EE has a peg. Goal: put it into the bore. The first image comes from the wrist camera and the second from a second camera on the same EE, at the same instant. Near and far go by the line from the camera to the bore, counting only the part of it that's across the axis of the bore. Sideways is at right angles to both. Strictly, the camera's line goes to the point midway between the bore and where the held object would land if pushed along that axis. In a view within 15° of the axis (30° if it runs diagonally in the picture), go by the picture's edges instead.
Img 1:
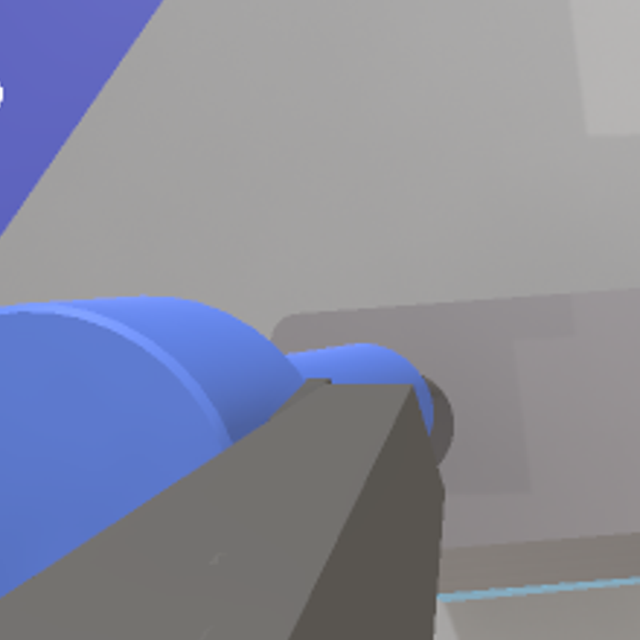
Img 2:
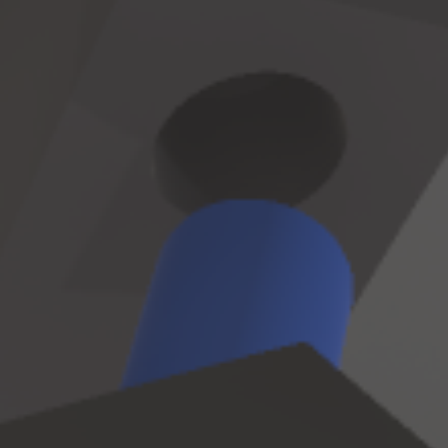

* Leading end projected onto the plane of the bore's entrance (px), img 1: (412, 429)
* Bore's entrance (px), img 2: (249, 149)
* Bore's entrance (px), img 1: (391, 429)
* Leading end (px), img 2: (253, 285)
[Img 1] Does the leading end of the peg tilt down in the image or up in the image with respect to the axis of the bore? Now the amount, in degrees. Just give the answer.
Up, 19°
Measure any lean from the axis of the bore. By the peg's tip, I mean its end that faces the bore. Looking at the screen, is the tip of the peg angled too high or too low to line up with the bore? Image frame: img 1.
Too high
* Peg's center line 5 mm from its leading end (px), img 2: (241, 336)
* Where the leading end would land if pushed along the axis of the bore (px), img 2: (232, 173)
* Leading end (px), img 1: (368, 408)
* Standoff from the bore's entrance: 9.7 mm
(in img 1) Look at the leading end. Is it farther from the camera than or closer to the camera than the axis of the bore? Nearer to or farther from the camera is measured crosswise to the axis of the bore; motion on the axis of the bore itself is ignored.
Closer
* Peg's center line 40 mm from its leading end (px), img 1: (72, 483)
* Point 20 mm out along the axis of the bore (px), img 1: (288, 381)
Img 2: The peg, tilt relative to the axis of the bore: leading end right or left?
Right
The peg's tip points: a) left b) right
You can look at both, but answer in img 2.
b
